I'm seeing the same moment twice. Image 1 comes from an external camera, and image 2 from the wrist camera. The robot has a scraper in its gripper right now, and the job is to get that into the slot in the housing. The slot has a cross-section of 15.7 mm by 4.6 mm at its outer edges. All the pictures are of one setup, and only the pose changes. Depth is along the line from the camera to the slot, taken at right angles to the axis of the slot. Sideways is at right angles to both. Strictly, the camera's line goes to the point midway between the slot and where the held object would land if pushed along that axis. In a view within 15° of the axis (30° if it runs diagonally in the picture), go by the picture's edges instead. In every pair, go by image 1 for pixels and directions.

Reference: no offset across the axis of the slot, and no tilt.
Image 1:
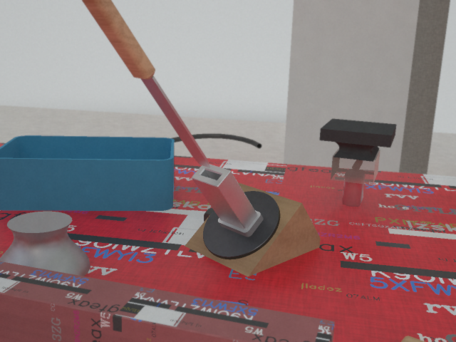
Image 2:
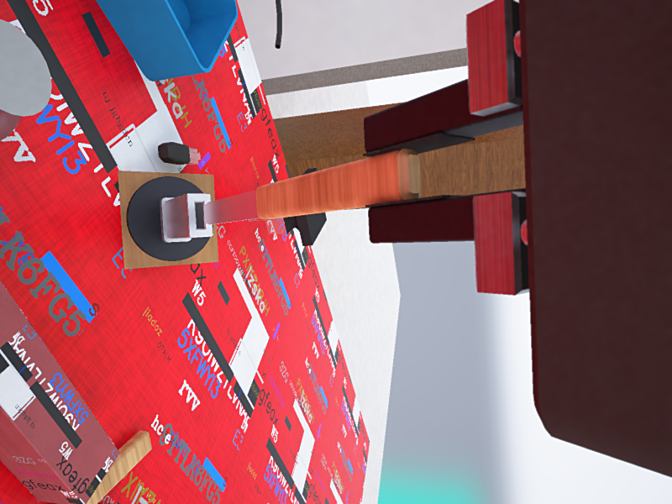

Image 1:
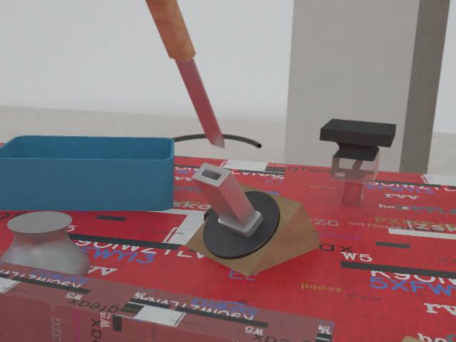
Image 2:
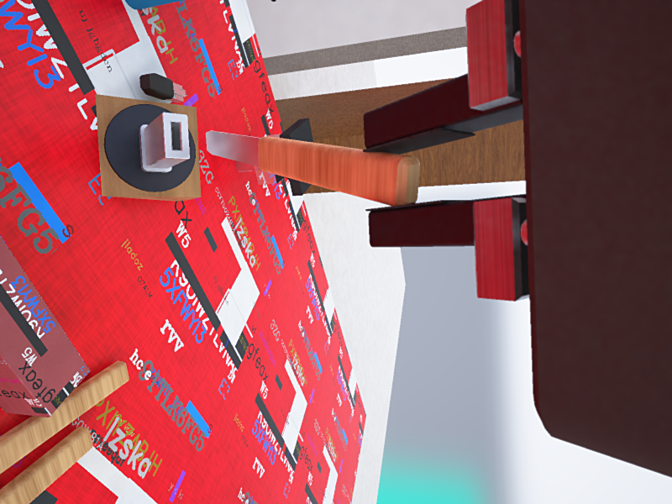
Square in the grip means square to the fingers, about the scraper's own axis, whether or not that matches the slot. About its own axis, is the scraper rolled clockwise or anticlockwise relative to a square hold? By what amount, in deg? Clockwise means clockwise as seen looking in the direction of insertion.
6.1 degrees anticlockwise
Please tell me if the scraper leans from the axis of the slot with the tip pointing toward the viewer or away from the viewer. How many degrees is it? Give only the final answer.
12.3 degrees away
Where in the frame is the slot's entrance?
[210, 174]

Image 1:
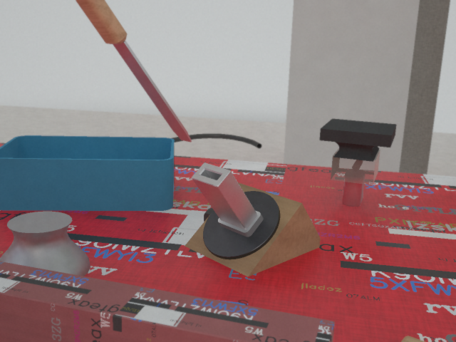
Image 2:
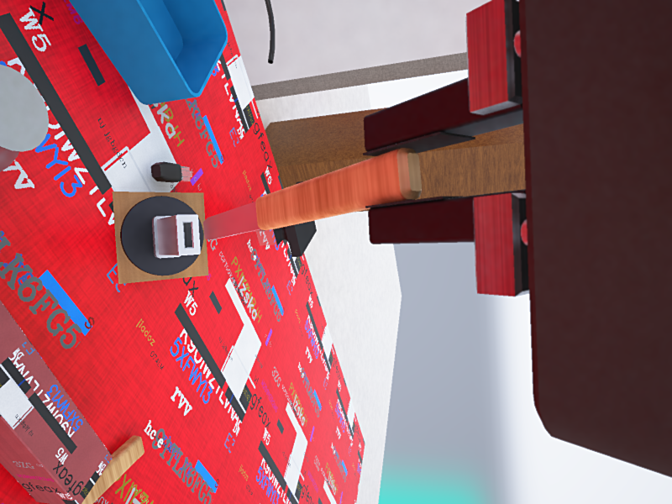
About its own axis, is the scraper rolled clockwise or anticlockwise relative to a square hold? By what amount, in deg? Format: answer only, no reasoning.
0.3 degrees anticlockwise
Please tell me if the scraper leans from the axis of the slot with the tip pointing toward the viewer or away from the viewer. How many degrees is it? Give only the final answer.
3.3 degrees toward
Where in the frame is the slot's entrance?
[210, 174]

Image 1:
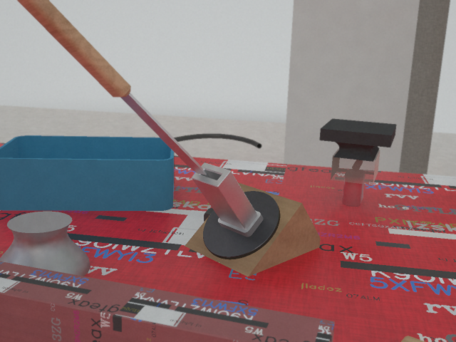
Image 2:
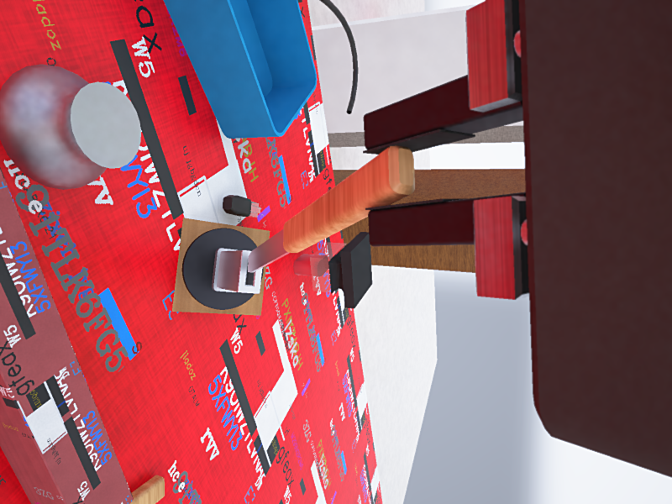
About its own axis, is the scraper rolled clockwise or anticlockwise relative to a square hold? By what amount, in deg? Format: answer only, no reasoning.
8.8 degrees clockwise
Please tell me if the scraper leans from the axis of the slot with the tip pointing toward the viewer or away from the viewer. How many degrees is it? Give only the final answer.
6.4 degrees toward
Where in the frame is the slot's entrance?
[210, 174]
